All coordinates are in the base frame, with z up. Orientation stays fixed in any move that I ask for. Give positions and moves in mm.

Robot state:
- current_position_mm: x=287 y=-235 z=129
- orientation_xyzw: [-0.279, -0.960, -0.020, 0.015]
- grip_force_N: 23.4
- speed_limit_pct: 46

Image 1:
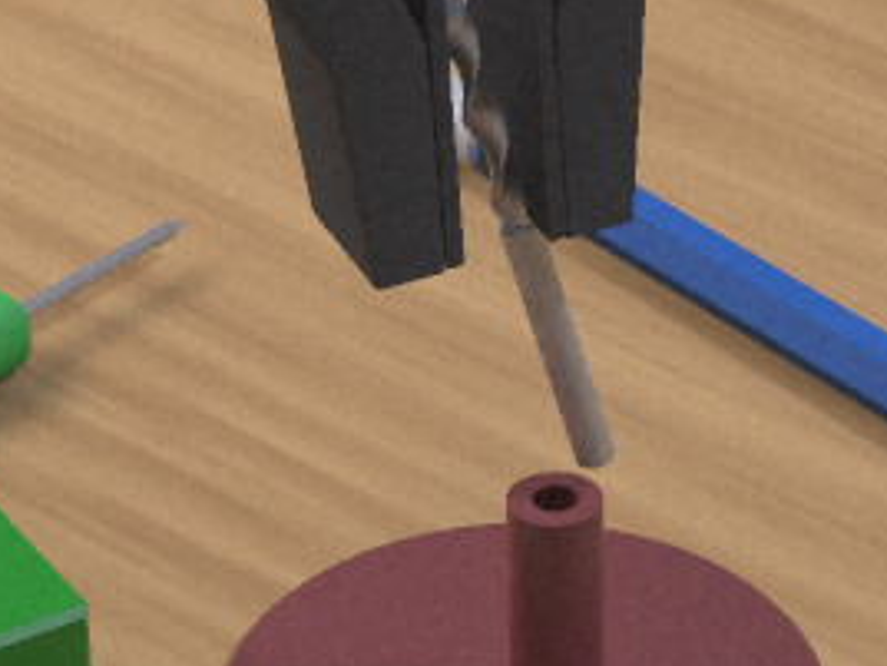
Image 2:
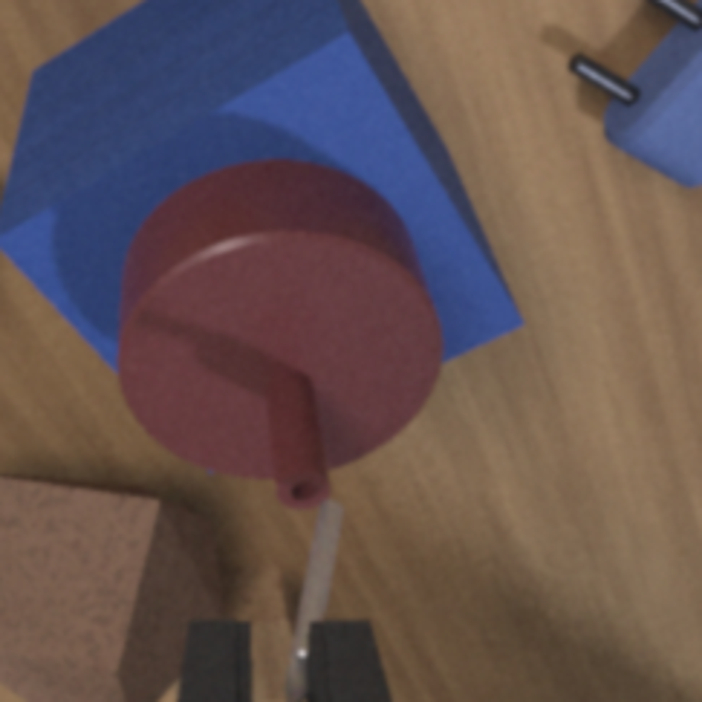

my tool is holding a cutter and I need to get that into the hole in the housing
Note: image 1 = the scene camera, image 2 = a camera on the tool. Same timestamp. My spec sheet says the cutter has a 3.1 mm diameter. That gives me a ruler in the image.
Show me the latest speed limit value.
46%

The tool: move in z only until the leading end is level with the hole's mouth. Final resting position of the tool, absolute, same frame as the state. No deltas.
x=287 y=-235 z=126

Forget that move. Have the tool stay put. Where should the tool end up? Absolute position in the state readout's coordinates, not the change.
x=287 y=-235 z=129
